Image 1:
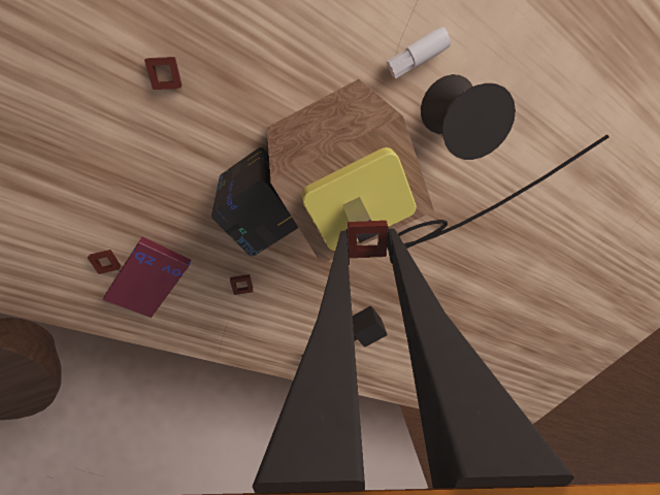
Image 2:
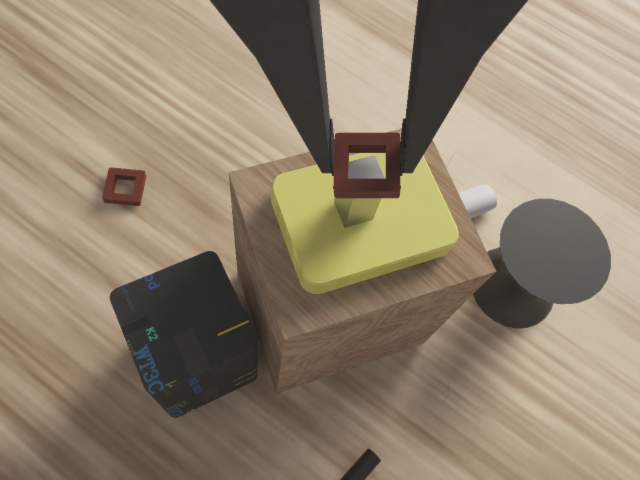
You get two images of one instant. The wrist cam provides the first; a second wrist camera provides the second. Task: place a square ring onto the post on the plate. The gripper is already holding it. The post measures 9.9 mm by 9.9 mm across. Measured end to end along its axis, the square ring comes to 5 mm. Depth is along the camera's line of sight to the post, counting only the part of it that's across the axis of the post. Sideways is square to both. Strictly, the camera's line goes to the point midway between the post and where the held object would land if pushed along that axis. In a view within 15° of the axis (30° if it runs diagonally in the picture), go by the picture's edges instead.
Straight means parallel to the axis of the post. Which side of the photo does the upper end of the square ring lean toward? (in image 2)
The left.
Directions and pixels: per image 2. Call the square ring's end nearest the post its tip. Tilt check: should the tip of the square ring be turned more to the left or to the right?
left
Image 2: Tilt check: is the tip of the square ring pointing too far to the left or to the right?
right
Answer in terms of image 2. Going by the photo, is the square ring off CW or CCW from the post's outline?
It's off 21.5° CW.
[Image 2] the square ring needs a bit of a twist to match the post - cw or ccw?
ccw
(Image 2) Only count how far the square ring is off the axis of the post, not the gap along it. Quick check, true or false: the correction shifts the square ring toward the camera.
False
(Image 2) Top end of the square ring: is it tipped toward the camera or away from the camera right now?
toward
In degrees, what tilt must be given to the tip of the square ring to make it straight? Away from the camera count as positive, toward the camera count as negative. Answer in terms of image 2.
-5.5°
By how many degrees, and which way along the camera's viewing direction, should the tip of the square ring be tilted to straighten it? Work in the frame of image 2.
5.5° toward the camera
